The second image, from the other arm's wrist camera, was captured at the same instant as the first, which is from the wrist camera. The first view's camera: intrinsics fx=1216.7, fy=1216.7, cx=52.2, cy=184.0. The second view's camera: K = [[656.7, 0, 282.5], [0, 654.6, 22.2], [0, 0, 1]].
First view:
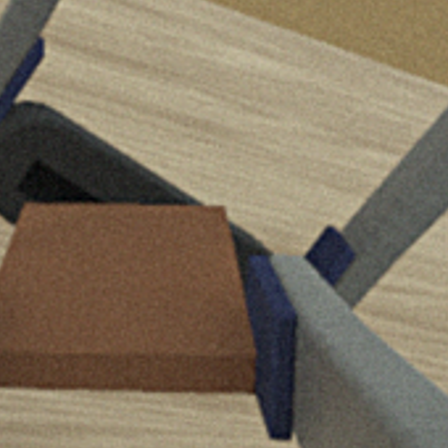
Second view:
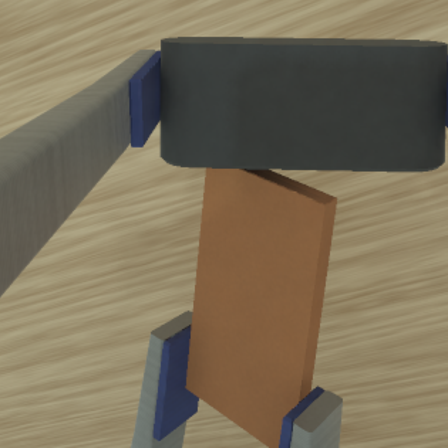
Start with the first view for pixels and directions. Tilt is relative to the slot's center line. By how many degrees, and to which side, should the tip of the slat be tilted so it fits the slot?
9.6° to the left
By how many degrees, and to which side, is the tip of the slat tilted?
9.6° to the right
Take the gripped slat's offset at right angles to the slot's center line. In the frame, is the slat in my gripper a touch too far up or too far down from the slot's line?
up
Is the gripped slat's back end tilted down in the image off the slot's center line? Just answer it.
yes
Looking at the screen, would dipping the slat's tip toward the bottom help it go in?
Yes
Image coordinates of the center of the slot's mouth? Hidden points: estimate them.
(110, 227)
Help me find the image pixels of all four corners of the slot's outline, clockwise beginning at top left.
(35, 158), (203, 264), (183, 293), (15, 189)
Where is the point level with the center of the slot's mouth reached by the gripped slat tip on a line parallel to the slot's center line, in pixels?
(121, 214)
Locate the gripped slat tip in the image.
(124, 218)
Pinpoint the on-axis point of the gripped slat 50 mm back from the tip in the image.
(112, 346)
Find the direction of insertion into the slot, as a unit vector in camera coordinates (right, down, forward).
[-0.09, -0.18, 0.98]
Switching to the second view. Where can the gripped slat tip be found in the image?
(269, 174)
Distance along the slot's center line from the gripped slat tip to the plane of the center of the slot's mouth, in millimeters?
3 mm
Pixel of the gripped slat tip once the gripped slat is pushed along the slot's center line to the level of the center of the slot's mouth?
(269, 161)
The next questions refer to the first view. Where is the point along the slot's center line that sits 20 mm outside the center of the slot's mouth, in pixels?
(130, 259)
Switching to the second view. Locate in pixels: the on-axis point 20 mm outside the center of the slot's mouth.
(267, 254)
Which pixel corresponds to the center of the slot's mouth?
(268, 158)
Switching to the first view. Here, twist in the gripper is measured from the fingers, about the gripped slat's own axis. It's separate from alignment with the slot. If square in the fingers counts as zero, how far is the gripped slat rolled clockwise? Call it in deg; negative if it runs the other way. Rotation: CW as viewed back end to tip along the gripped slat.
-0.5
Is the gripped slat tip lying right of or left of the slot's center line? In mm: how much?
right, 2 mm
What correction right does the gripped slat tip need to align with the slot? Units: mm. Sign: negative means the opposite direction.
-2
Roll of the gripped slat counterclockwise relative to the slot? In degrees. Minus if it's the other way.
33.6
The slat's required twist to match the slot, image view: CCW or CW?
CW
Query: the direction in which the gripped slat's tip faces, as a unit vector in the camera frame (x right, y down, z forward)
[0.08, -0.25, 0.97]
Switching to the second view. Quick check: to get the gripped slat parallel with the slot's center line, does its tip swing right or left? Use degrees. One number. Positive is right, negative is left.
-5.5
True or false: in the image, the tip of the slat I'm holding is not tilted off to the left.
True
